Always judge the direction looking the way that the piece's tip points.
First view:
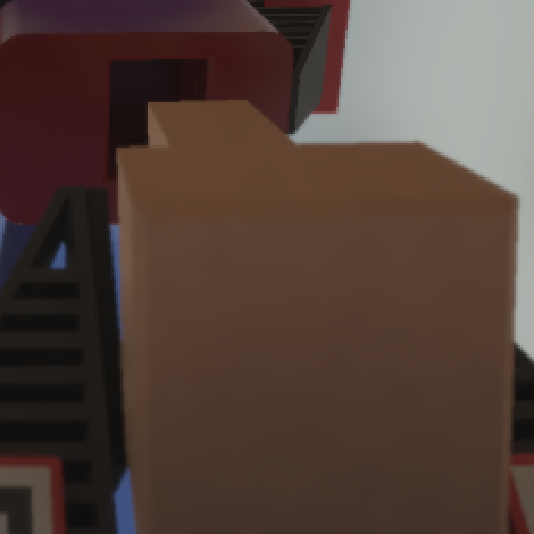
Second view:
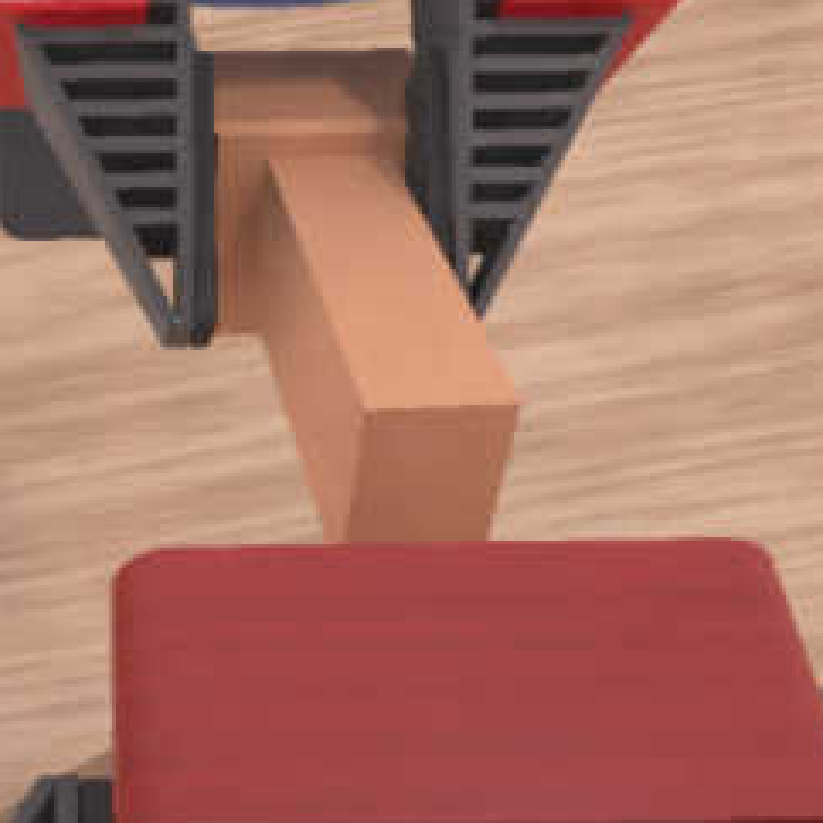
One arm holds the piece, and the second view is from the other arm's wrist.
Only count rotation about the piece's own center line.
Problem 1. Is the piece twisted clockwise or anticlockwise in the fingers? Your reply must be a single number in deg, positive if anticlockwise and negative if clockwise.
1.8
